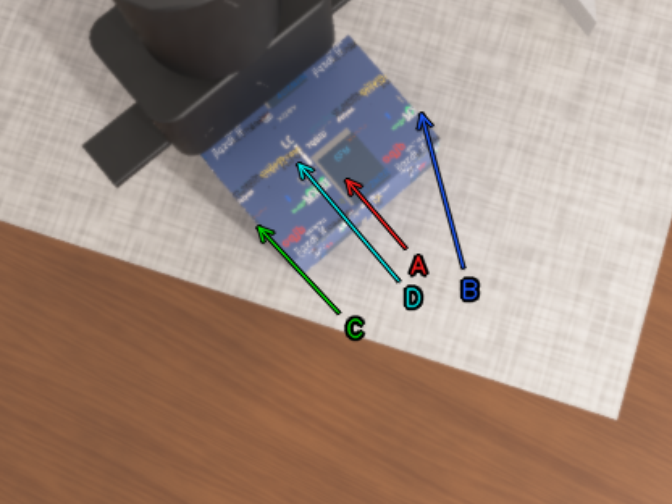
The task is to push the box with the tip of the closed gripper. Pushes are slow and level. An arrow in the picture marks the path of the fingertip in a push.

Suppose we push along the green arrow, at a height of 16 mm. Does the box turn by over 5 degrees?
Yes.
